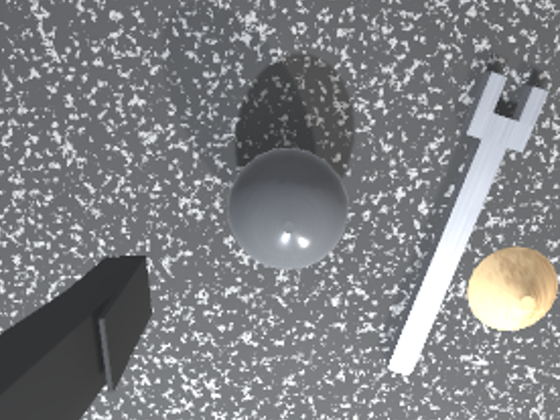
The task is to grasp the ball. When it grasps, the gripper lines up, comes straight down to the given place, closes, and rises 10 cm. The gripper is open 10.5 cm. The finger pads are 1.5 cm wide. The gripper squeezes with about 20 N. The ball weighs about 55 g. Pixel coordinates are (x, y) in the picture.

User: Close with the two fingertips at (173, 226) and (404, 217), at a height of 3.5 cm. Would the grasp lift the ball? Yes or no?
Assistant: Yes
